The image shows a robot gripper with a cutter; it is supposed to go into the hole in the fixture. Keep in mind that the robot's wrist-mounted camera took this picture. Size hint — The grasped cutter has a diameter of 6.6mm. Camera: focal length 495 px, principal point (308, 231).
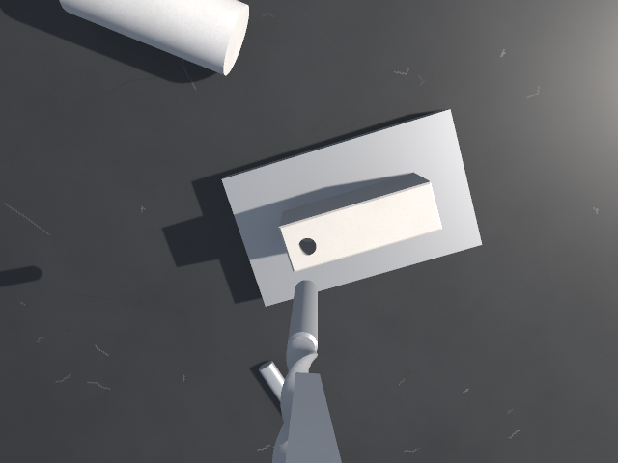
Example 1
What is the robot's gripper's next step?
It's lined up and straight, so push it straight in.
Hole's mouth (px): (307, 246)
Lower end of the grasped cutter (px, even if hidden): (306, 290)
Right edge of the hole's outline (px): (316, 246)
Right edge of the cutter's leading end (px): (315, 290)
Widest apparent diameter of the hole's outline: 18 px
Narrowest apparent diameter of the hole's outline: 17 px
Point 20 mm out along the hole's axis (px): (306, 261)
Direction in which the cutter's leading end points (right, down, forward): [0.02, -0.22, 0.97]
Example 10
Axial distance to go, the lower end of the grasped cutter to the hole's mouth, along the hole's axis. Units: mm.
Hard to tell when looking along the axis: about 41 to 61 mm. A look from the side would settle it.
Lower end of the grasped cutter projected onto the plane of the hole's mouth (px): (307, 246)
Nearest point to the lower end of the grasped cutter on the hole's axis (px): (305, 290)
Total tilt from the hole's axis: 0.6°
